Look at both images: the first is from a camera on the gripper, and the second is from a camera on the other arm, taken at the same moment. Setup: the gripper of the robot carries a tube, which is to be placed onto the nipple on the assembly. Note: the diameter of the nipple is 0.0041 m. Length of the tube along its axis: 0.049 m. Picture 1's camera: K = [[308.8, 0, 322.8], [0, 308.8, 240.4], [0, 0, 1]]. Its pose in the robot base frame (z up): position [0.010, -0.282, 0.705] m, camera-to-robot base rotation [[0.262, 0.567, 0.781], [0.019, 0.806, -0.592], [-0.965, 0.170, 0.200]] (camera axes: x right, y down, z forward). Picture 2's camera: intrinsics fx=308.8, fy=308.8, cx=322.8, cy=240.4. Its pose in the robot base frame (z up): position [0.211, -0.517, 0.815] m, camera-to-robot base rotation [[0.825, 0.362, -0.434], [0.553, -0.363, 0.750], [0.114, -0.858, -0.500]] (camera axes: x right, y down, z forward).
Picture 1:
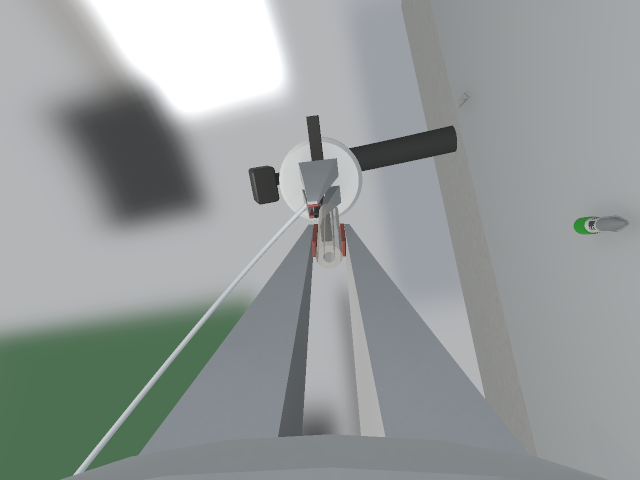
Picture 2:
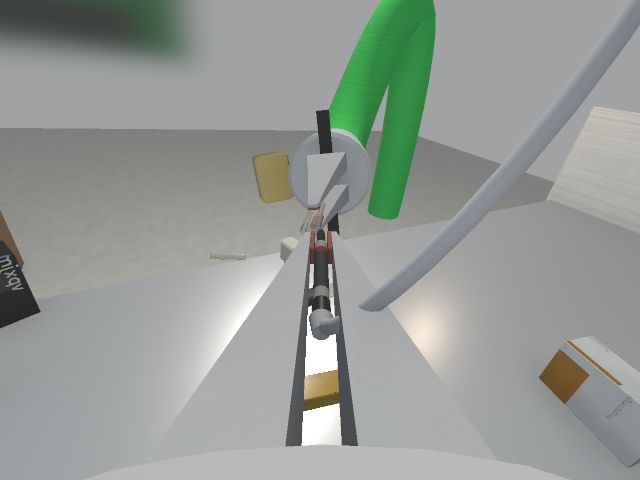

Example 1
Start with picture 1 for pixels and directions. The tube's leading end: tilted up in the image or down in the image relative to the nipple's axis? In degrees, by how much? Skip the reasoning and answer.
Up, 6 deg
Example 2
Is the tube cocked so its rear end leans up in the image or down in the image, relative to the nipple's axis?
Down
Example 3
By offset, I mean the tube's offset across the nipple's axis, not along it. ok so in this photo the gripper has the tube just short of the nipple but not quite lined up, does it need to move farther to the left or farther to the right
farther to the left
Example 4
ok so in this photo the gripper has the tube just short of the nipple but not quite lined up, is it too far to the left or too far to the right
too far to the right
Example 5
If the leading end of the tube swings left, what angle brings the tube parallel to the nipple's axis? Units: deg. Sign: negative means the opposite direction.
-1
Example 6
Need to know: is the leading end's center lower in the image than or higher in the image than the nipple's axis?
Higher
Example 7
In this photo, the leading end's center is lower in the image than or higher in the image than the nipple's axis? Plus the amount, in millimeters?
Higher, 7.8 mm
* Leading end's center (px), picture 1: (328, 212)
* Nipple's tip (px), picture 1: (316, 215)
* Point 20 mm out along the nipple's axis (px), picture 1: (314, 225)
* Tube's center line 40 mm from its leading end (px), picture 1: (329, 246)
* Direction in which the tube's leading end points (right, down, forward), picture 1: [0.01, -0.43, 0.90]
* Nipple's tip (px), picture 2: (320, 231)
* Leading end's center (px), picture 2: (308, 231)
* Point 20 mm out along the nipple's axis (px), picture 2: (320, 217)
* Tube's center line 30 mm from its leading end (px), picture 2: (315, 213)
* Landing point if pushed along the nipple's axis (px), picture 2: (307, 247)
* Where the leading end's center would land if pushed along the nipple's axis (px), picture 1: (329, 202)
